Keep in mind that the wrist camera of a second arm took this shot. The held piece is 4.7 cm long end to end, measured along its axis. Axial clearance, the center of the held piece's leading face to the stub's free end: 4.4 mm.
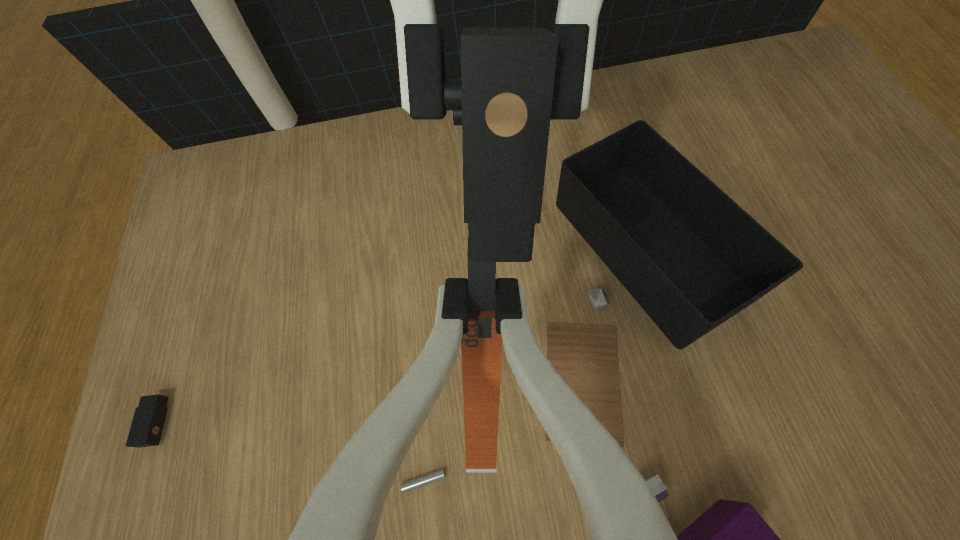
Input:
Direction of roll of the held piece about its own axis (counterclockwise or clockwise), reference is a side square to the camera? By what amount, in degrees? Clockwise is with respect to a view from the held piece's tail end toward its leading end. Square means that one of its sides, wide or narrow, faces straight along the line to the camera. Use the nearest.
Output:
Counterclockwise, 3.3°
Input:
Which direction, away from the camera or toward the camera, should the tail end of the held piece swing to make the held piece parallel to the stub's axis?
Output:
Toward
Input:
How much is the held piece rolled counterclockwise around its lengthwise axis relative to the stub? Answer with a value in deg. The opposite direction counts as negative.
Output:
0.0
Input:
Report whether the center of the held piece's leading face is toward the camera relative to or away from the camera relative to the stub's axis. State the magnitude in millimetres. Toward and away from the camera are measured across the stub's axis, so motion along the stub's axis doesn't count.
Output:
Toward, 7.5 mm
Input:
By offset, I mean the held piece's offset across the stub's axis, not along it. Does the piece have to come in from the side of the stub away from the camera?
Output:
No
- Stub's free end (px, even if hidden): (481, 240)
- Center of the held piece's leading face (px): (498, 242)
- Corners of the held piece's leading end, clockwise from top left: (470, 225), (525, 225), (532, 262), (468, 262)
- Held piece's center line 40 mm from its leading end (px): (505, 70)
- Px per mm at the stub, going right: 3.6
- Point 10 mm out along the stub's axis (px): (481, 209)
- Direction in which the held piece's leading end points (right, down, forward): [0.00, 0.82, 0.57]
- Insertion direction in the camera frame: [0.00, 0.80, 0.61]
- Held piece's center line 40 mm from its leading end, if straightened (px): (504, 72)
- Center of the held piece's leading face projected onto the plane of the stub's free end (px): (498, 256)
